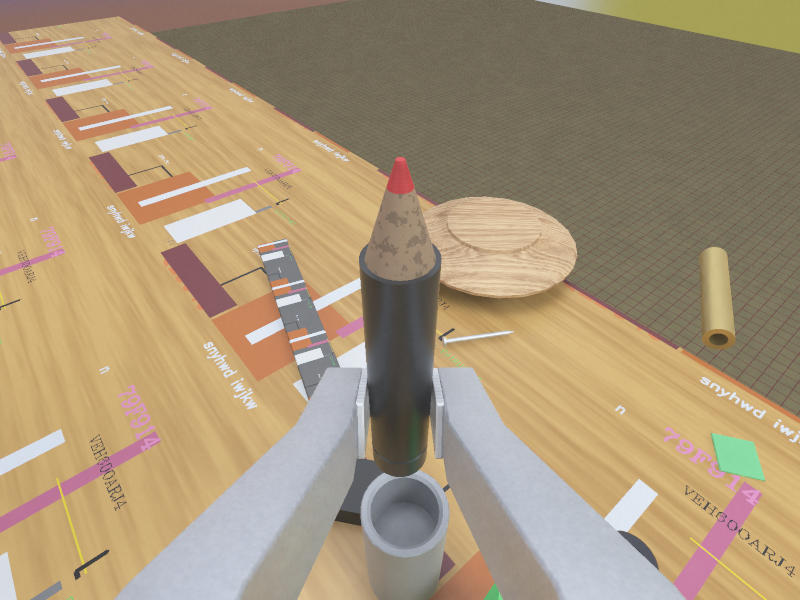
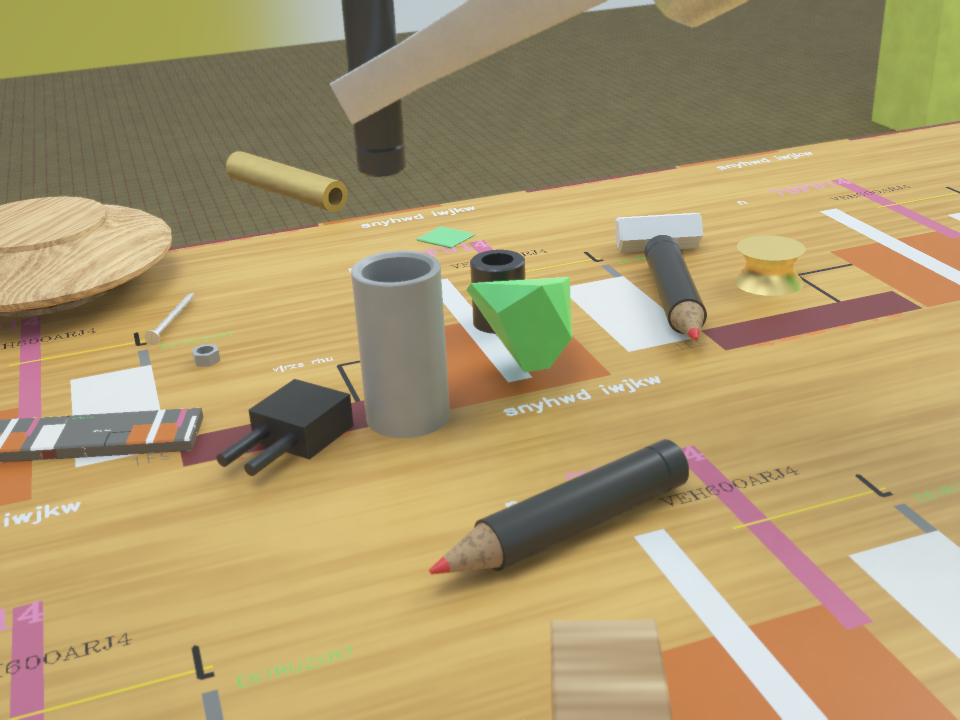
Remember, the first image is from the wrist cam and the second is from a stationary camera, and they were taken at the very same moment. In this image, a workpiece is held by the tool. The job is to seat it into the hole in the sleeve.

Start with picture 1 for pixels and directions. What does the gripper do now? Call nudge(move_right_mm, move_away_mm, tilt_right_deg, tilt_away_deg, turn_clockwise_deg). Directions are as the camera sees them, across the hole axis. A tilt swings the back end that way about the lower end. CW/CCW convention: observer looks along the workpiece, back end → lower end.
nudge(1.7, -1.2, 0, 0, 0)
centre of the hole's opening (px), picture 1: (404, 508)
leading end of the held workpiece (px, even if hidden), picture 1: (399, 453)
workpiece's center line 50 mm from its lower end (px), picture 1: (400, 334)
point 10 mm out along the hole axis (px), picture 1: (405, 495)
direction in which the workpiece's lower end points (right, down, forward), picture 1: [0.00, 0.74, 0.68]
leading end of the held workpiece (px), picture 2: (382, 170)
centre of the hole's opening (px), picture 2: (395, 267)
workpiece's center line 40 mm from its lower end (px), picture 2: (371, 43)
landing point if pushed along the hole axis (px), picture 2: (390, 268)
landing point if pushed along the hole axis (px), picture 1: (399, 505)
